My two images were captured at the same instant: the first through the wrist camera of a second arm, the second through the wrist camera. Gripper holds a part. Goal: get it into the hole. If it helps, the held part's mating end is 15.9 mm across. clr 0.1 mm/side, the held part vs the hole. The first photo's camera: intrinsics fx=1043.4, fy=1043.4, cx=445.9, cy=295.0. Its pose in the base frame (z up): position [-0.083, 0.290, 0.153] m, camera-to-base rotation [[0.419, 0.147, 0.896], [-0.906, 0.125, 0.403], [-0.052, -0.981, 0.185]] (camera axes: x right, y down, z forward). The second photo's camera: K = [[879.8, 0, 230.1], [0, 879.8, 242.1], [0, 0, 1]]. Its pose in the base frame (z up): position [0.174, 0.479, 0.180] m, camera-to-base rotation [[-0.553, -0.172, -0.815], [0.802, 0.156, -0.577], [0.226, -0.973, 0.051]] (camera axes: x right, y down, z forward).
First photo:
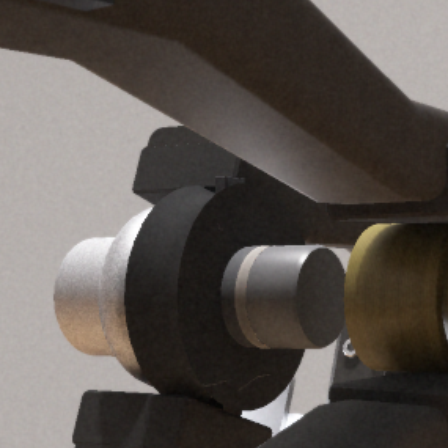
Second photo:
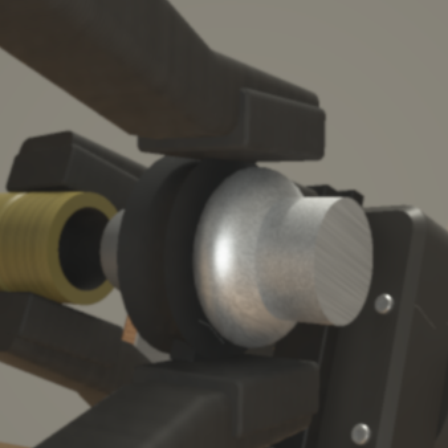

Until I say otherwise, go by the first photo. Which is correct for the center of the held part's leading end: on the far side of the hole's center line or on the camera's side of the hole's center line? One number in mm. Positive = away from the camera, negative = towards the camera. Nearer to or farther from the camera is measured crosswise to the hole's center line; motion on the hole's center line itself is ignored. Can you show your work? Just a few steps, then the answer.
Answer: Tip at (323, 297), hole at (381, 297)
Gap along the axis ≈ 10.0 mm
Pushed straight in, it lands at (381, 297)
Its miss has a component of 0.0 px away from the camera
Scale that way ≈ 3.25 px/mm
Offset = 0.0 / 3.25 = 0.0 mm
Final answer: 0.0
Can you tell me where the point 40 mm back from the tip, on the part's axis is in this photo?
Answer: (119, 297)
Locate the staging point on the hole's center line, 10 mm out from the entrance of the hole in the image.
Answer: (323, 297)
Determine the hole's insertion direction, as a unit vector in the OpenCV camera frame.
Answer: [0.91, 0.00, -0.42]
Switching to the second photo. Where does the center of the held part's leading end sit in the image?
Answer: (128, 250)
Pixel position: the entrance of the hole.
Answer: (88, 248)
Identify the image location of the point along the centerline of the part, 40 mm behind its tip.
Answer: (319, 260)
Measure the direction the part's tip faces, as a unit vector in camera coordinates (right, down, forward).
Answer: [-0.82, -0.03, 0.57]
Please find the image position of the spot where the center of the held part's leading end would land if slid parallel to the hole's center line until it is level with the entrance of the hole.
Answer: (88, 248)
